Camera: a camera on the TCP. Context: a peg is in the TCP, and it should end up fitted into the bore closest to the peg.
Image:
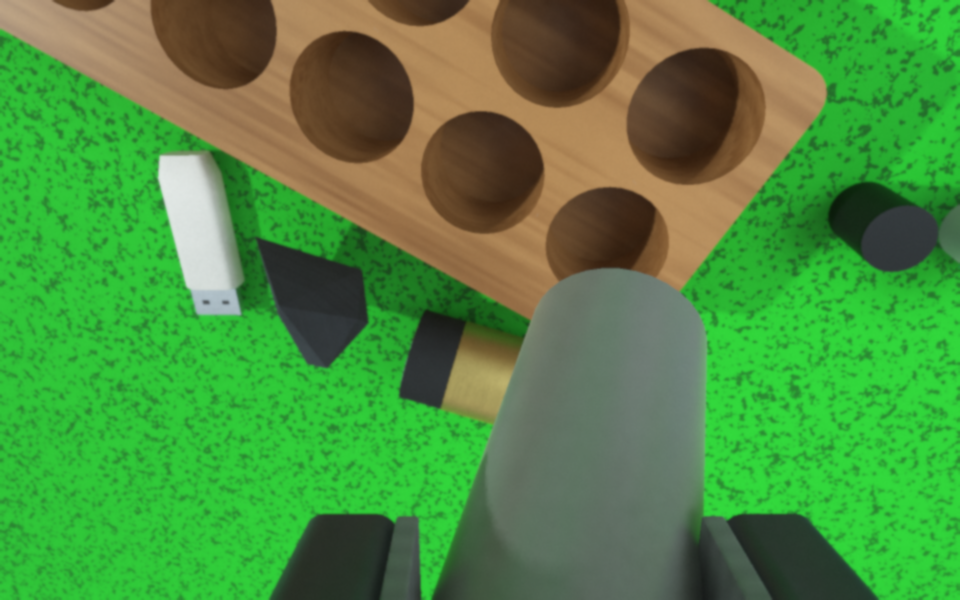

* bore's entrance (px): [606, 246]
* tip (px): [615, 340]
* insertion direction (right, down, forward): [0.12, -0.42, 0.90]
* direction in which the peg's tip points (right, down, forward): [0.28, -0.59, 0.76]
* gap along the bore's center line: 48 mm
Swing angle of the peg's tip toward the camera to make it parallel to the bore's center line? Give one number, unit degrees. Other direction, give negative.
-10
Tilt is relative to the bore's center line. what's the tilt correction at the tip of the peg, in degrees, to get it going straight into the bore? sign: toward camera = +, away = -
-10°
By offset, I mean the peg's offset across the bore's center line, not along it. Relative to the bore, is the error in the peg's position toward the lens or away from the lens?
Toward the lens
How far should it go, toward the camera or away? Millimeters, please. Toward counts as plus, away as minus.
-3 mm
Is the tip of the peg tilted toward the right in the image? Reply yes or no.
yes
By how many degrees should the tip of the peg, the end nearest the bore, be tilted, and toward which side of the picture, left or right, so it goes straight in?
12° to the left
